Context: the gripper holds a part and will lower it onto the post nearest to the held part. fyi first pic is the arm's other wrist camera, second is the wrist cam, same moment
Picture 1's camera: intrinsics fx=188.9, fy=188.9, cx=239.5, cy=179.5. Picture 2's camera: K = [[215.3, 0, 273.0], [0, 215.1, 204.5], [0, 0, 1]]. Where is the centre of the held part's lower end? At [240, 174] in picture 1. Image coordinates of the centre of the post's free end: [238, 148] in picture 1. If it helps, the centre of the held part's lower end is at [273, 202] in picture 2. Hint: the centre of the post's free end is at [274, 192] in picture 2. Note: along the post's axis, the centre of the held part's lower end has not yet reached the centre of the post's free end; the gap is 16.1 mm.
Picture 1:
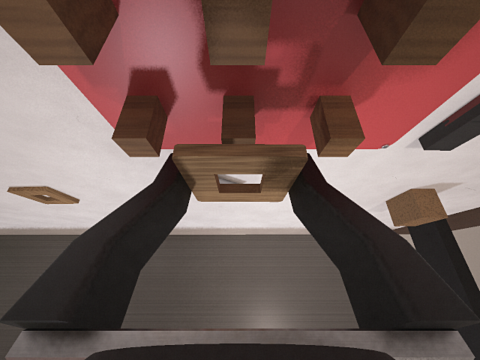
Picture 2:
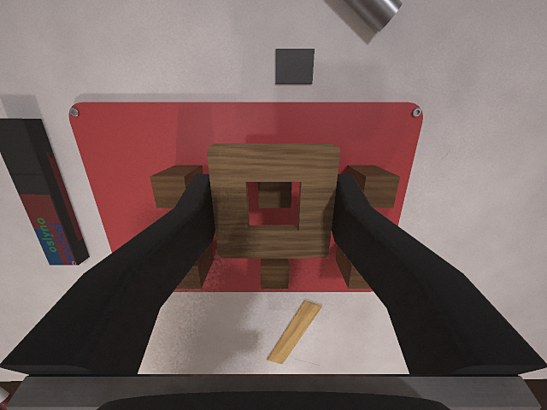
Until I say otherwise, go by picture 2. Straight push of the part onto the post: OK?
Yes. It's lined up and straight, so guide it straight on.
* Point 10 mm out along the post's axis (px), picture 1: [238, 164]
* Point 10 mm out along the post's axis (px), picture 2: [275, 199]
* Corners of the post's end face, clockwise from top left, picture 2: [257, 176], [292, 176], [291, 208], [258, 208]
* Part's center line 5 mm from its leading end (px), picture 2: [273, 206]
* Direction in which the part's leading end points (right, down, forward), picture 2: [0.00, -0.37, 0.93]
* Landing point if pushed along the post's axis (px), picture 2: [273, 192]
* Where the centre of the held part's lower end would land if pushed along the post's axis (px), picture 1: [240, 148]
